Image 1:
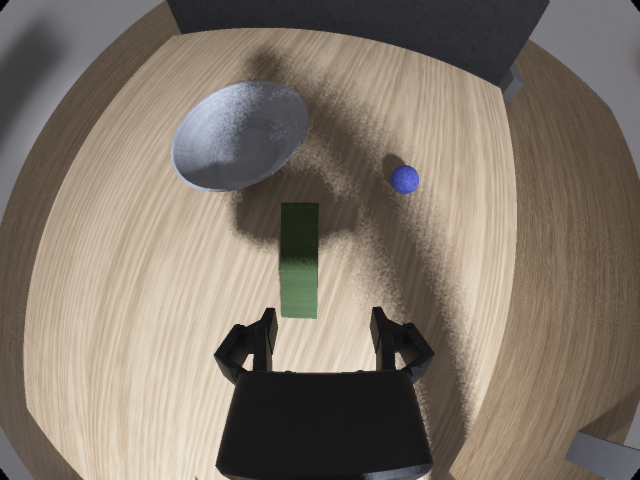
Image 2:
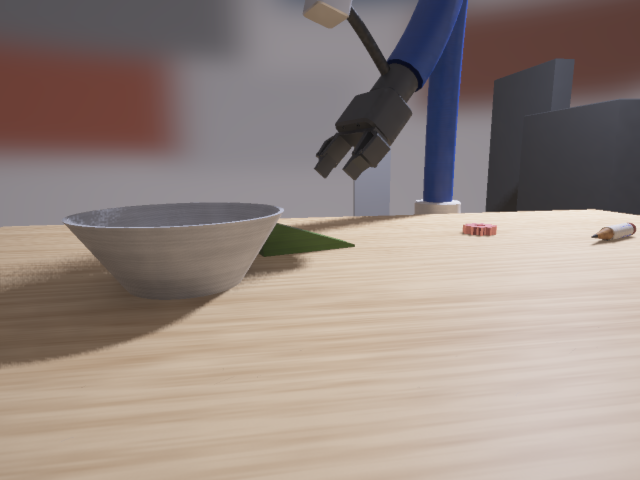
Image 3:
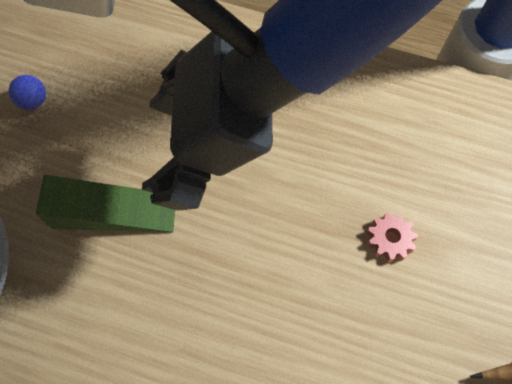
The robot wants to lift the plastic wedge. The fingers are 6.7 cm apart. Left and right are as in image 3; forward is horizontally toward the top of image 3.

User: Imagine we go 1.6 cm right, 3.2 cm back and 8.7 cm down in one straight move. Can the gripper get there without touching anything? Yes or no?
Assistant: No
